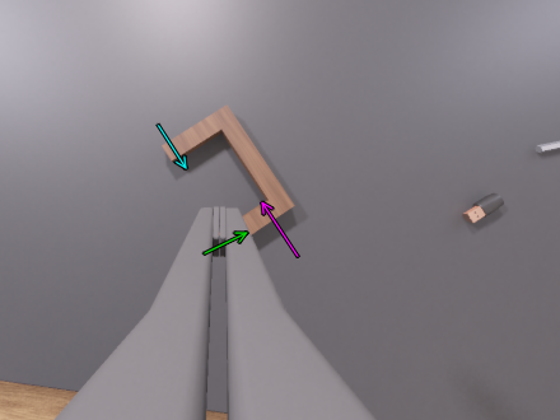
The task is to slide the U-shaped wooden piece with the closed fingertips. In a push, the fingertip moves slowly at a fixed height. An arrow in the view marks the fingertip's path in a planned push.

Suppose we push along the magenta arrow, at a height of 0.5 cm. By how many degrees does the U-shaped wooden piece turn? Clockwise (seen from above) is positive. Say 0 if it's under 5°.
0
